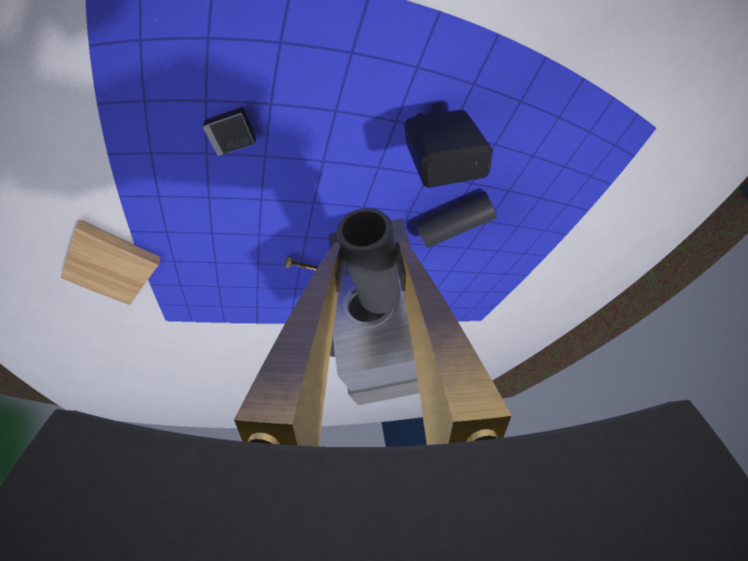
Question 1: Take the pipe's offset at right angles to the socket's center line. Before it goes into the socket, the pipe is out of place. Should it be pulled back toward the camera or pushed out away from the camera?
Pulled back

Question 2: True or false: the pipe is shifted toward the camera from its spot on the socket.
False

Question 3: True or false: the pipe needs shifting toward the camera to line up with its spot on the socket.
True

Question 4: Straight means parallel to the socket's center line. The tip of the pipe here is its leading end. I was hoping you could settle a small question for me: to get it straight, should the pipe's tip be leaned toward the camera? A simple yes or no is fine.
Yes

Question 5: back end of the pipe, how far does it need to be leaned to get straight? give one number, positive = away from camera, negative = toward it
+3°

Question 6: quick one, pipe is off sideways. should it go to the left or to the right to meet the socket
to the left
